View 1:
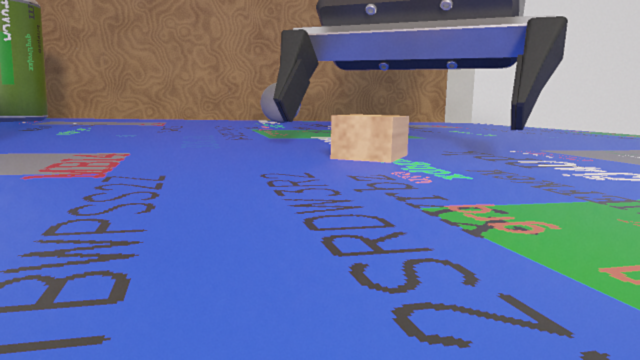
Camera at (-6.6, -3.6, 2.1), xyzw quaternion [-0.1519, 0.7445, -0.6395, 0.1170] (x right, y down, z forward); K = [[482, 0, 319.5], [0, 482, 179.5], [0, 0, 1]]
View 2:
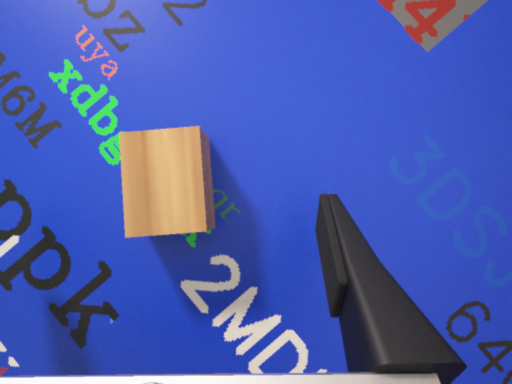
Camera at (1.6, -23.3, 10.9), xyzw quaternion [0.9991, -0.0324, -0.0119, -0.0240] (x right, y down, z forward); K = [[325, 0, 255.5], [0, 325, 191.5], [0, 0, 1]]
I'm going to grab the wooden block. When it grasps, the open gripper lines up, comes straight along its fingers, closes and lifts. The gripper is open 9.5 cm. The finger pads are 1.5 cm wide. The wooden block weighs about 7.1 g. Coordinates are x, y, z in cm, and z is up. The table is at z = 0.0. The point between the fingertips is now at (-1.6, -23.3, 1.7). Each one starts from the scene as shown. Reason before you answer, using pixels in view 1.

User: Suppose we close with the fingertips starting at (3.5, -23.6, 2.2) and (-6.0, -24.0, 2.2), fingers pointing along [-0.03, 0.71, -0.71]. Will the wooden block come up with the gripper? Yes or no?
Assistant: Open fingertips: (280, 100) and (501, 104)
Their height above the table: 2.2 cm
Way in: clear.
Between the pads: nothing. They close 0.3 cm short of it.
Answer: No

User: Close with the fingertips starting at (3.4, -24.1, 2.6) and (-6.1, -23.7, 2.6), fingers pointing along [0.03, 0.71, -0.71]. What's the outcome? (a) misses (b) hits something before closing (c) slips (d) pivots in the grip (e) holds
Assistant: Open fingertips: (287, 92) and (505, 95)
Their height above the table: 2.6 cm
Way in: clear.
Between the pads: nothing. They close 0.6 cm short of it.
Answer: a

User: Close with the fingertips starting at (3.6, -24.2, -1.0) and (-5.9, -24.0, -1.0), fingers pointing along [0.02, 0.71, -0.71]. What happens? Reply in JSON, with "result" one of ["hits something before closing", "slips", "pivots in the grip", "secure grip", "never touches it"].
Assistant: Open fingertips: (283, 167) and (492, 183)
Their height above the table: -1.0 cm
Way in: a finger hits the table at (501, 157).
Answer: {"result": "hits something before closing"}
